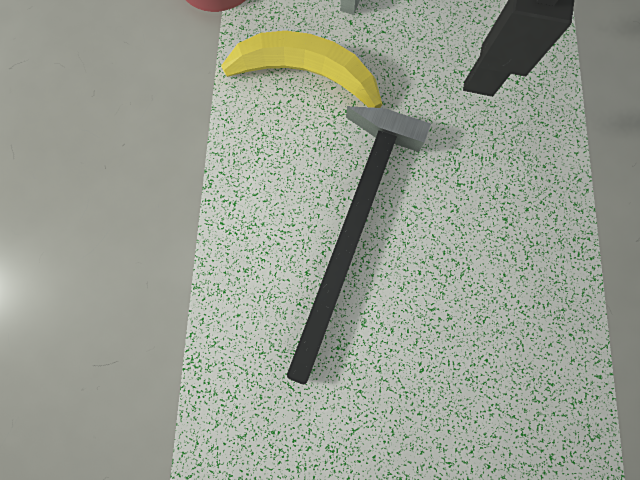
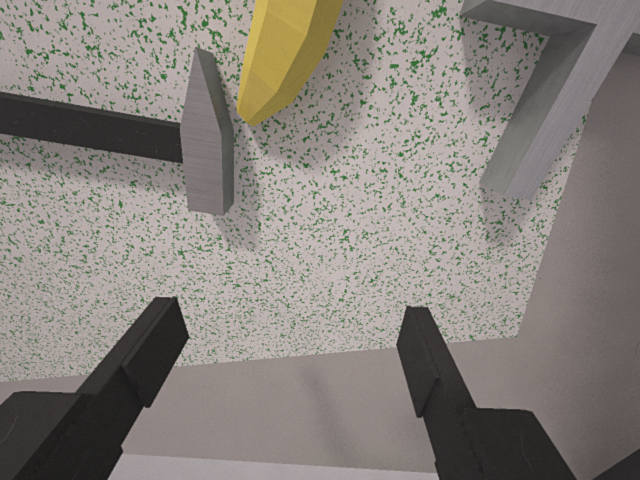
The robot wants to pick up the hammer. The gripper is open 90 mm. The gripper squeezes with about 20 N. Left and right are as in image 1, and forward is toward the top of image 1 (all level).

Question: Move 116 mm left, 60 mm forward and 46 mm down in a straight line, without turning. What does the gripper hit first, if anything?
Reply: Nothing
